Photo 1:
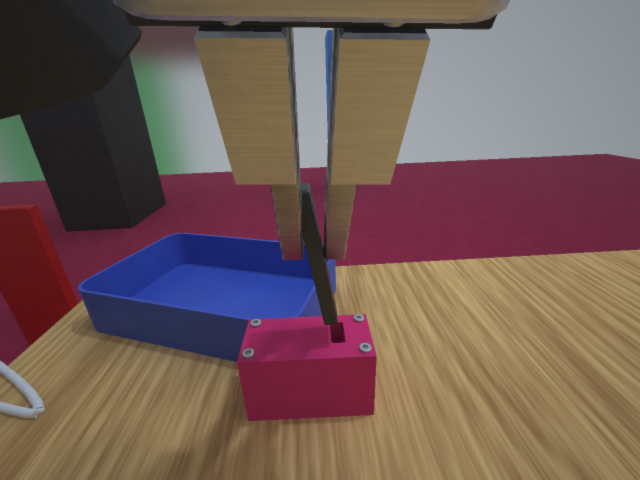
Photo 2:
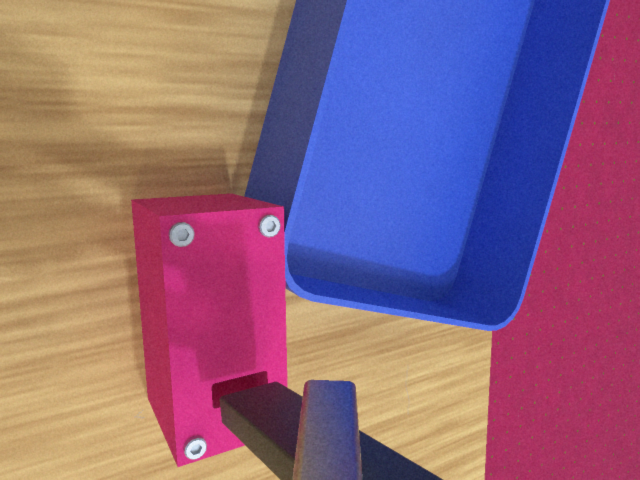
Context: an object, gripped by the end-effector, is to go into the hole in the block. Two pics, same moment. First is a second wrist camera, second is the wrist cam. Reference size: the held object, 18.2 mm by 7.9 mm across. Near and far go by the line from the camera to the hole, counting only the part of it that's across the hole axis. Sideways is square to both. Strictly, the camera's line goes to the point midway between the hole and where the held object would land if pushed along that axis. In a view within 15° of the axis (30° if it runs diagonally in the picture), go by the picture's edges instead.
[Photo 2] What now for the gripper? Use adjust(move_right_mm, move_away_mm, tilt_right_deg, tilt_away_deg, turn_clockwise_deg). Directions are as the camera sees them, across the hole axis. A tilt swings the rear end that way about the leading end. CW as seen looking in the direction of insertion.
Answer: adjust(0.2, 4.7, -6, 7, 0)
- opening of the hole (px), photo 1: (337, 332)
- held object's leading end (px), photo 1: (330, 316)
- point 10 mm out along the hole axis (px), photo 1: (337, 319)
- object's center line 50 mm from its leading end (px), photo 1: (313, 239)
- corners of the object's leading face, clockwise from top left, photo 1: (325, 308), (335, 307), (336, 323), (326, 325)
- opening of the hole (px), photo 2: (240, 389)
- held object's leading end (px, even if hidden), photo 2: (249, 400)
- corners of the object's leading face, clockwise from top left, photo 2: (221, 397), (273, 383), (275, 403), (223, 418)
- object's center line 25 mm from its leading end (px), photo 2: (288, 429)
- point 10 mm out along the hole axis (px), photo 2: (252, 403)
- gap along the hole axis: 14.5 mm
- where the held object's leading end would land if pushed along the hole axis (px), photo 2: (232, 380)
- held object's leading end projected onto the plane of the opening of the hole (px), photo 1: (331, 335)
